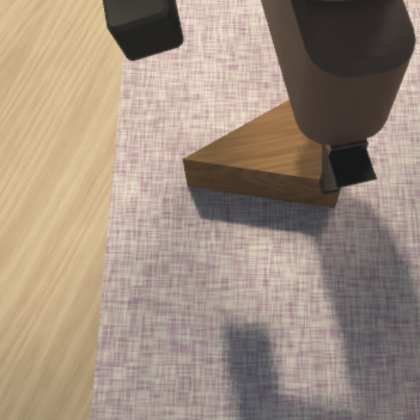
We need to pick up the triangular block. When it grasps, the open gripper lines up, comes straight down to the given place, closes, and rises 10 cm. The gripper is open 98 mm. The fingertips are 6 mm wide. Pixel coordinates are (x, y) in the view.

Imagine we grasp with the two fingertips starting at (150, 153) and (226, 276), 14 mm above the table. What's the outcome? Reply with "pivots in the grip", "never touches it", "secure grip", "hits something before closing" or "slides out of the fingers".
never touches it
